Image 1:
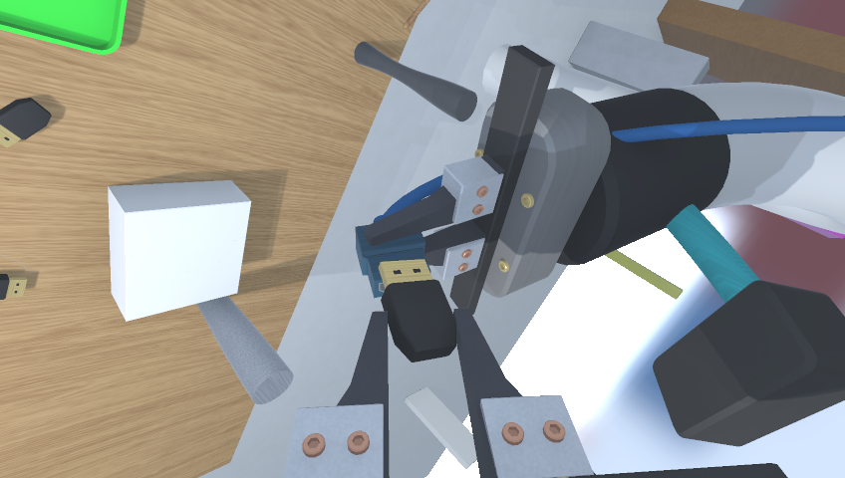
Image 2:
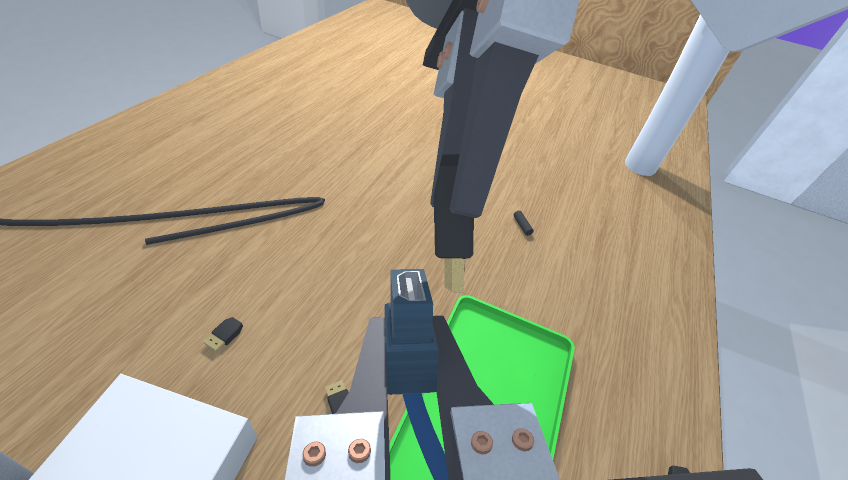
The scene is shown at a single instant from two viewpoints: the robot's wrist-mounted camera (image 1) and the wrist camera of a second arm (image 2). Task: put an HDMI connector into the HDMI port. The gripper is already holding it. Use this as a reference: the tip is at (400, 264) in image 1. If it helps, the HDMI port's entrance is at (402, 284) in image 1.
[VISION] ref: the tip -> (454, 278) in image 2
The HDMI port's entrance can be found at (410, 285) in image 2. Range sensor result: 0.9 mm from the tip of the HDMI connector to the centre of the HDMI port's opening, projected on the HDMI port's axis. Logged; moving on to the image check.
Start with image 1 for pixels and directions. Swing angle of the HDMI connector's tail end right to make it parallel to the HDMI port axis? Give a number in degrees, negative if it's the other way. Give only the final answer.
-1.0
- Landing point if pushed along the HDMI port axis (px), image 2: (454, 281)
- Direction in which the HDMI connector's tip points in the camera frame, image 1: [-0.32, -0.74, 0.59]
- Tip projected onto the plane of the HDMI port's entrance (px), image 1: (399, 262)
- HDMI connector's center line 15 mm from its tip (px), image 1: (416, 307)
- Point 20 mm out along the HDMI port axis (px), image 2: (412, 204)
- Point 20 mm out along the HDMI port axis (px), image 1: (420, 338)
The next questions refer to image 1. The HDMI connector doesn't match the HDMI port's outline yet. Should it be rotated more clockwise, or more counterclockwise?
It should be rotated more counterclockwise.
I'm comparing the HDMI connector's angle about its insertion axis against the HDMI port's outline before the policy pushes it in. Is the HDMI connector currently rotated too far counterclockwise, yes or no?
No.
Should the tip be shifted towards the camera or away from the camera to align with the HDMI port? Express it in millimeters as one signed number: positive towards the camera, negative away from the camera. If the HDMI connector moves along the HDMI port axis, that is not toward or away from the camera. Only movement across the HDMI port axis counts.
-11.1
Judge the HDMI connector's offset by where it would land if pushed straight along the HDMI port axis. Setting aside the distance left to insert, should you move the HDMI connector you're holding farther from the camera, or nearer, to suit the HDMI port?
Farther
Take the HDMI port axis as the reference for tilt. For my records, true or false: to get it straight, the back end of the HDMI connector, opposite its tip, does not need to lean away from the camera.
True
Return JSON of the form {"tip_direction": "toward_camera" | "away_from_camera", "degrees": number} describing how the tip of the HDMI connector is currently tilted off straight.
{"tip_direction": "toward_camera", "degrees": 4.3}
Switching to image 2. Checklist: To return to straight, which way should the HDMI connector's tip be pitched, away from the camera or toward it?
The tip should be pitched 2.7° toward the camera.
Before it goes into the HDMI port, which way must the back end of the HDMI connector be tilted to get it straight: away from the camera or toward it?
The back end must be tilted 2.7° away from the camera.
